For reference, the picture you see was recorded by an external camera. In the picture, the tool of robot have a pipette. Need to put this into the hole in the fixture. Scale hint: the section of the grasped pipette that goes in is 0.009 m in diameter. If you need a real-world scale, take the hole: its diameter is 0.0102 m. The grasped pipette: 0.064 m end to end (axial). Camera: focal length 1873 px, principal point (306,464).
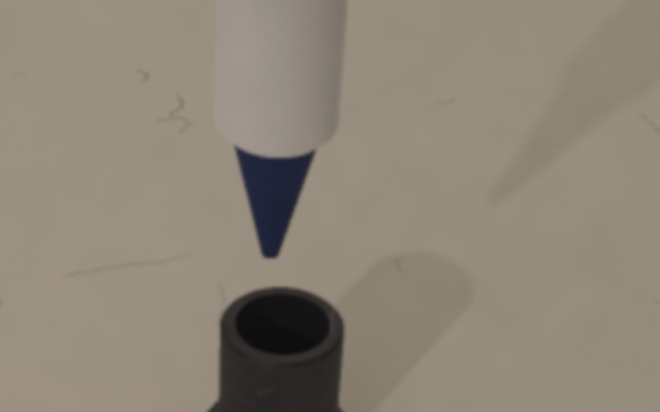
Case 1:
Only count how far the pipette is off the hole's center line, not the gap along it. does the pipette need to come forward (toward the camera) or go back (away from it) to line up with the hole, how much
back, 2.2 mm
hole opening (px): (282,323)
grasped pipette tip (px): (270,253)
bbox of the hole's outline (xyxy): [235, 293, 329, 355]
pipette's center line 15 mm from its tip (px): (276,130)
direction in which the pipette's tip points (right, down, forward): [-0.05, 0.71, 0.70]
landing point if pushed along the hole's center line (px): (266,336)
